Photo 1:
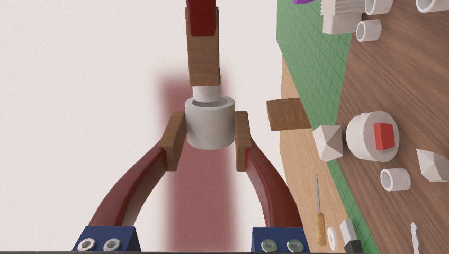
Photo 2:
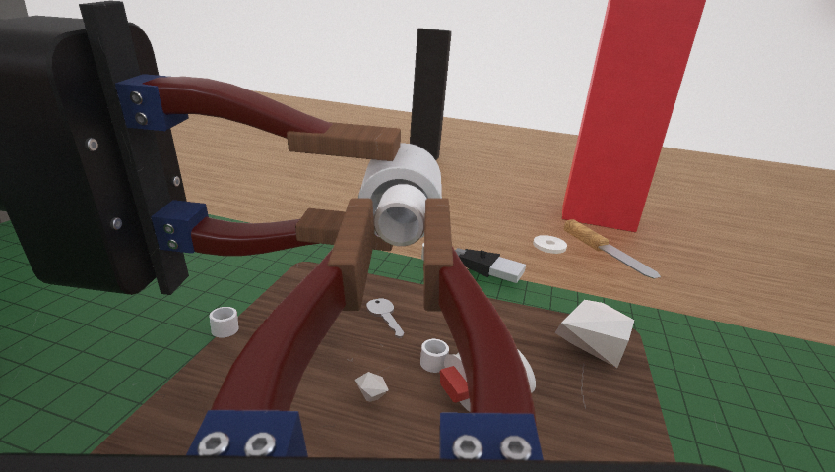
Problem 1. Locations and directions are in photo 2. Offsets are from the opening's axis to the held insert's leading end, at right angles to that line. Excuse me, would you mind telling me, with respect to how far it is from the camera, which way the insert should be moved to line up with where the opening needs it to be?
Farther from the camera
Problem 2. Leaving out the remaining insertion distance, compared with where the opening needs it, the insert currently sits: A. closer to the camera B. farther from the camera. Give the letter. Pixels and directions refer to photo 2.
A
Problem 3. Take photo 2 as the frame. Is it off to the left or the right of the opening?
right
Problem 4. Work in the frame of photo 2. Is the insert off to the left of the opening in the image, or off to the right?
It's off to the right.
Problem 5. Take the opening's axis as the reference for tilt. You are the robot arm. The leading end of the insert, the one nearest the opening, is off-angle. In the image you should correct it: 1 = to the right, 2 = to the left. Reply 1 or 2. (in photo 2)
2
